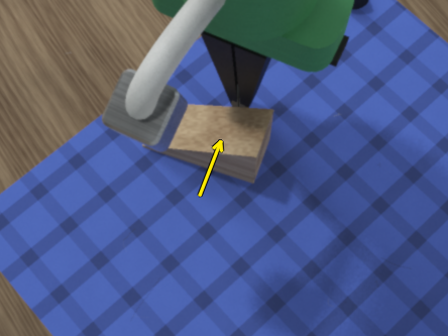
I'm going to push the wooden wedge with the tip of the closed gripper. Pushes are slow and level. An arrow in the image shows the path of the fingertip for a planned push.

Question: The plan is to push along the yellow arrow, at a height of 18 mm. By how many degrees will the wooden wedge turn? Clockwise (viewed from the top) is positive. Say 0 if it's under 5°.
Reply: 0
